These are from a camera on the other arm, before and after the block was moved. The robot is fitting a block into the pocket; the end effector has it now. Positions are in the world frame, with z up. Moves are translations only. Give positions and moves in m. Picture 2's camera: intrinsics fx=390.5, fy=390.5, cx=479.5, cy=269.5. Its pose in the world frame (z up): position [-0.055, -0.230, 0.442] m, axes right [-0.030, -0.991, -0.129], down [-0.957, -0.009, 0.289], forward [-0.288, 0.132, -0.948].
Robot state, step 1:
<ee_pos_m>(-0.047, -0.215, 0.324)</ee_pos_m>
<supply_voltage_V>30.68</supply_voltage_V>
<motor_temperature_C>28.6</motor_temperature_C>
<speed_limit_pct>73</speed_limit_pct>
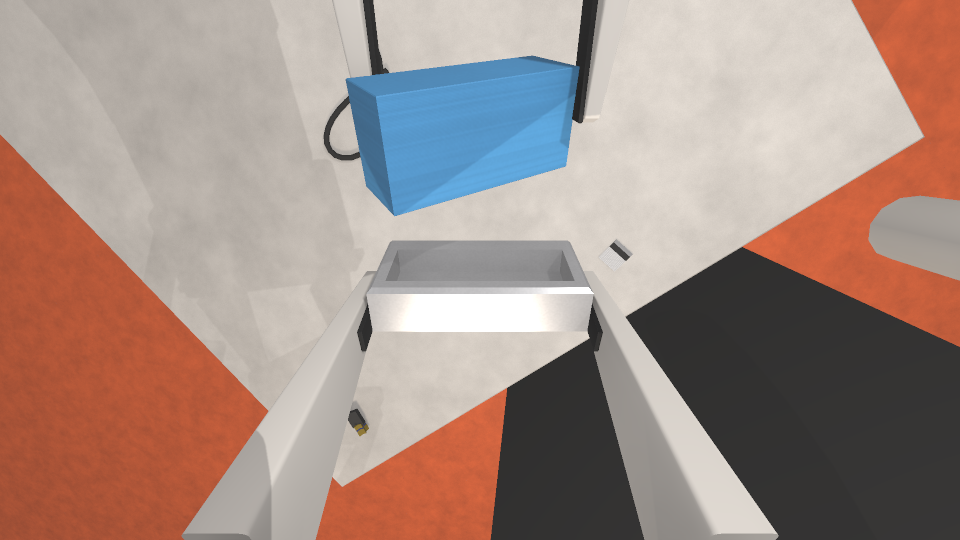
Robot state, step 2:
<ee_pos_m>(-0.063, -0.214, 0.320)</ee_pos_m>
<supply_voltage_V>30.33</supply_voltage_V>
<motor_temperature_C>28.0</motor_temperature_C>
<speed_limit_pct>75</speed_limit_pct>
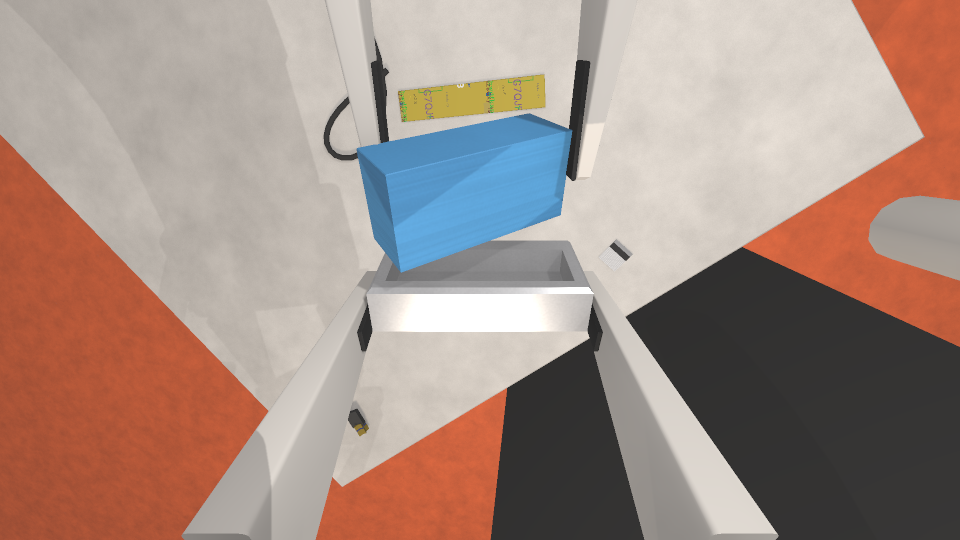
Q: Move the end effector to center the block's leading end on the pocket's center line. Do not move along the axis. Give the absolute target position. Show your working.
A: Now at (-0.063, -0.214, 0.320)
Move by (-0.001, -0.003, 0.002)
x: -0.063 - 0.001 = -0.064
y: -0.214 - 0.003 = -0.217
z: 0.320 + 0.002 = 0.322
Final answer: (-0.064, -0.217, 0.322)
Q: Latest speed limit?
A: 75%
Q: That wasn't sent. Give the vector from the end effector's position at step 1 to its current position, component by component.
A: (-0.016, 0.001, -0.004)
